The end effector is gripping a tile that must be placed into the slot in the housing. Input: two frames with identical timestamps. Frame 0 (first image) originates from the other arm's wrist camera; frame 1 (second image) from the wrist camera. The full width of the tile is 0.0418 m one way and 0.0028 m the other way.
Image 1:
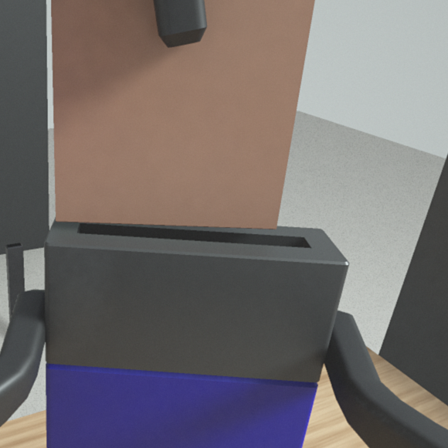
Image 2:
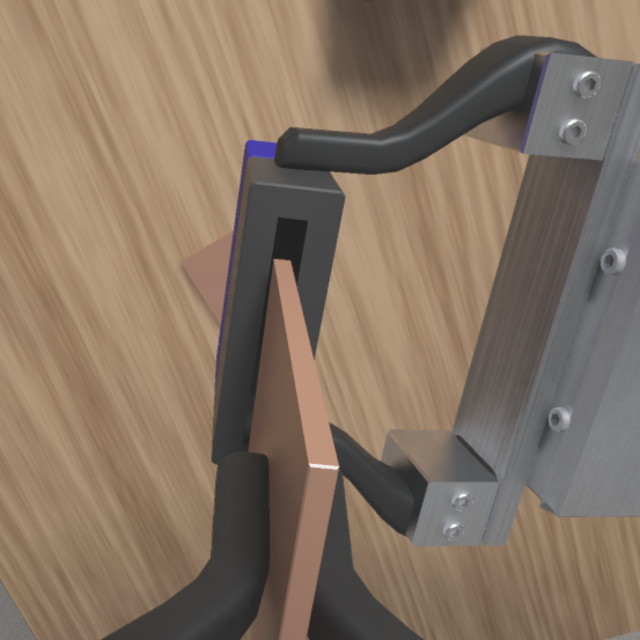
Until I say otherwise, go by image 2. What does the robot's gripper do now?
Move the tile 1.7 mm right and 5.1 mm towards the camera. Then push it straight in.
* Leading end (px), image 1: [165, 223]
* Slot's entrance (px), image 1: [192, 235]
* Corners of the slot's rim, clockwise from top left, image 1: [79, 223], [304, 237], [311, 248], [76, 233]
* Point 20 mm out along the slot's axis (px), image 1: [204, 131]
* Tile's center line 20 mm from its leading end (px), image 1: [172, 118]
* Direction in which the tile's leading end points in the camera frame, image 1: [-0.03, 0.91, 0.40]
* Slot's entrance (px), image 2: [273, 339]
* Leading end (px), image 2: [266, 370]
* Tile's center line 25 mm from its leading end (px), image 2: [273, 443]
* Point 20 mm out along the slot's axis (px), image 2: [279, 388]
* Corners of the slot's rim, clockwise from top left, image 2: [277, 217], [308, 220], [268, 447], [242, 444]
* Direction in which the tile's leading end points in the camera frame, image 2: [0.07, -0.40, 0.91]
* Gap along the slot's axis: 2.0 mm
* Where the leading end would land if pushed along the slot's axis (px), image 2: [266, 366]
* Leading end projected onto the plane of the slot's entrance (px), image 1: [164, 232]
